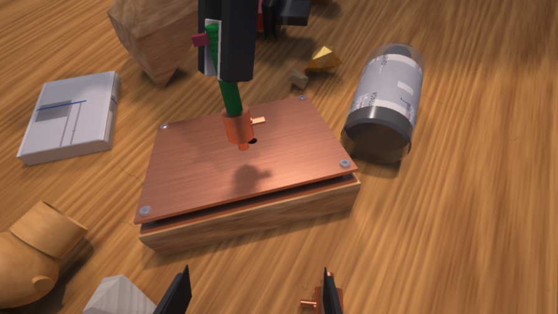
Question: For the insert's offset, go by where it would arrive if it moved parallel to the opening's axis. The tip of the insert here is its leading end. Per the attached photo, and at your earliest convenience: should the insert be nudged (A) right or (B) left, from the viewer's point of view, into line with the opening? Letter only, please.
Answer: A
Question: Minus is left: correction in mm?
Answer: 6 mm
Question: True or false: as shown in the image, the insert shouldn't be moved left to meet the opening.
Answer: True
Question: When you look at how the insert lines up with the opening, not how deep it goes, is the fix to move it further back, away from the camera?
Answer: Yes
